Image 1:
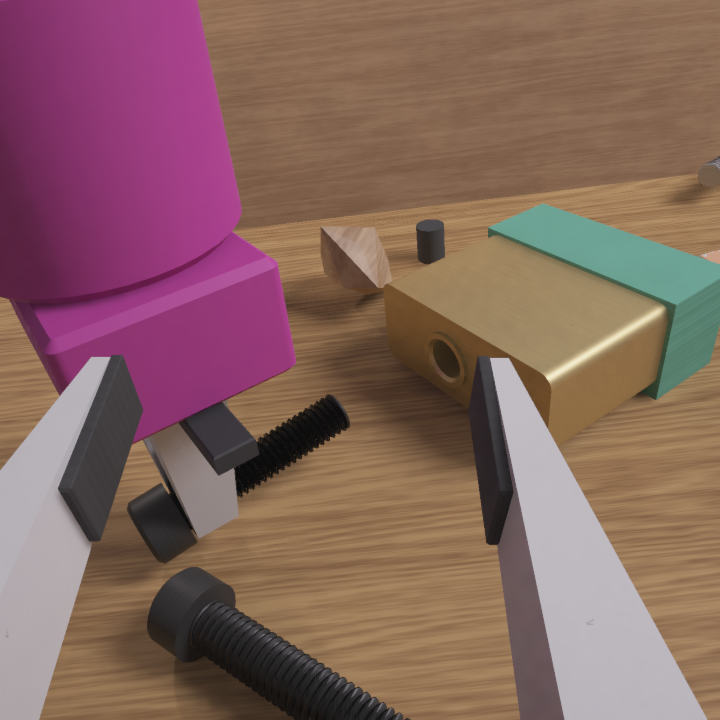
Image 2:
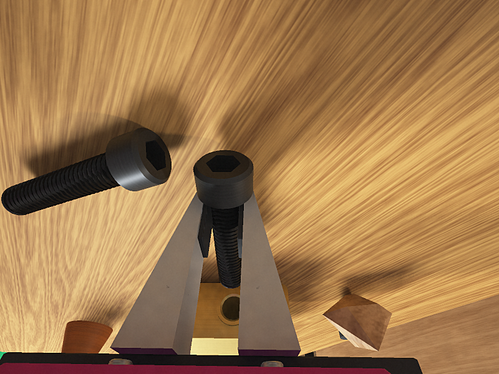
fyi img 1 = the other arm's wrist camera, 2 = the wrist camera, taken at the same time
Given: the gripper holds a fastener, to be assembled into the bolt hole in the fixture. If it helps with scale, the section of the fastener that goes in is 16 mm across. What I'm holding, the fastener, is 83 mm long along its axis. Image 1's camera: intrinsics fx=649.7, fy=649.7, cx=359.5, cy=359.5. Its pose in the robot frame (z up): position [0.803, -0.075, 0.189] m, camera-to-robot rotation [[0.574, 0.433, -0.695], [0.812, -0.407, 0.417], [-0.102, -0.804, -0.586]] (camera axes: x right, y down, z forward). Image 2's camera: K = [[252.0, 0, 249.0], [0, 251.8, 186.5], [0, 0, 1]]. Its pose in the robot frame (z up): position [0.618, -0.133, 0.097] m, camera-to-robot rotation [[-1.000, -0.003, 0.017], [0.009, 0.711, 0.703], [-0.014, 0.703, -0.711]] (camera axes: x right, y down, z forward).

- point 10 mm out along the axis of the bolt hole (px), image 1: x=425, y=370
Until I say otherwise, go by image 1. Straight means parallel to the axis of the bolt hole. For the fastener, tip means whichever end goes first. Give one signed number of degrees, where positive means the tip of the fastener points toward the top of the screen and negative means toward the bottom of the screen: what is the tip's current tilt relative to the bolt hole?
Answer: 4.3
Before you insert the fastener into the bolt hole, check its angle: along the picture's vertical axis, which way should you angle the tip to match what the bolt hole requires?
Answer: Down
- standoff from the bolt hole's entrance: 51.7 mm
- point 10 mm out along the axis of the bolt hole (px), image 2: x=232, y=301
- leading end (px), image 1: x=339, y=410
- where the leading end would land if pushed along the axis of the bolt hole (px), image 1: x=440, y=356
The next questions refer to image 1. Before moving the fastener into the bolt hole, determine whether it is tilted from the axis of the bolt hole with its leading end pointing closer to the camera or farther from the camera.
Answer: closer
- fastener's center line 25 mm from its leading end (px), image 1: x=285, y=445
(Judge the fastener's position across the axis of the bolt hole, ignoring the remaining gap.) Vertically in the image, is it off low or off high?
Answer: High
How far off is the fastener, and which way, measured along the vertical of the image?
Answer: 2.2 mm toward the top
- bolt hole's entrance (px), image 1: x=443, y=360
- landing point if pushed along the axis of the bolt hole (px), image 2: x=235, y=308
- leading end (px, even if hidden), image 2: x=231, y=277
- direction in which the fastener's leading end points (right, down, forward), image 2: [0.00, 0.78, 0.62]
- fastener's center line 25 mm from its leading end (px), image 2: x=230, y=251
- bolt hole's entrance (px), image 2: x=233, y=307
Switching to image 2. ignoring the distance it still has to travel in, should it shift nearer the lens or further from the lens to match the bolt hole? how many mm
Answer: further from the lens, 1.5 mm
